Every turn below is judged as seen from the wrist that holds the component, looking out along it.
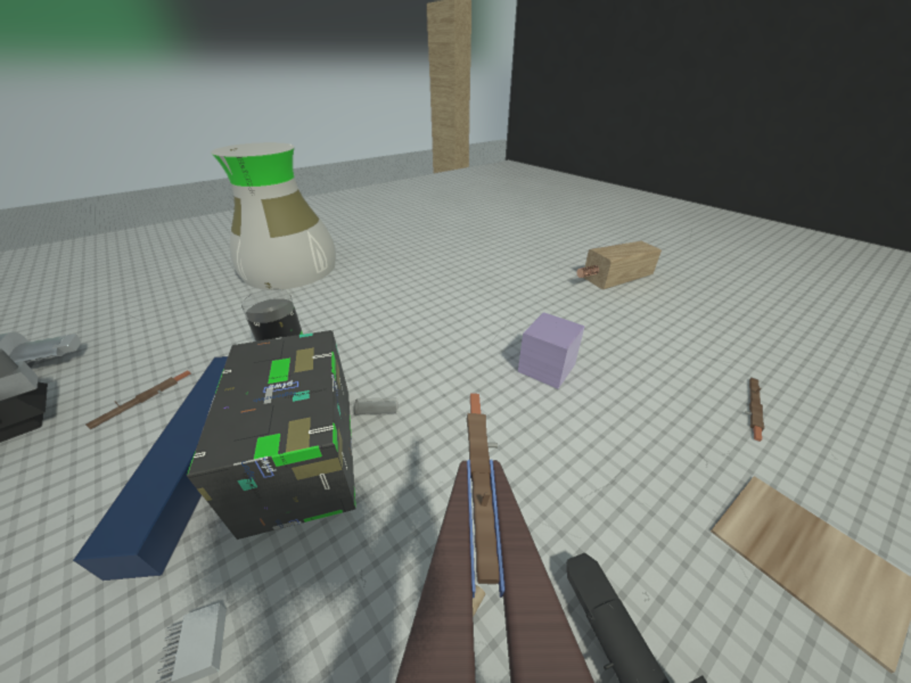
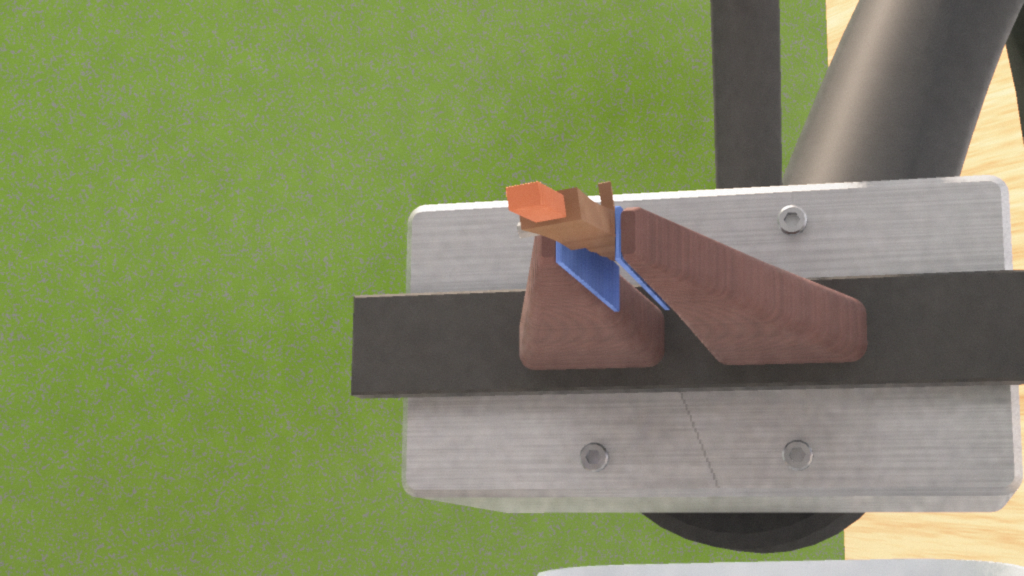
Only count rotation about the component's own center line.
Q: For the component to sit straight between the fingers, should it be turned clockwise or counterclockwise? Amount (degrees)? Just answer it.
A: counterclockwise, 7°
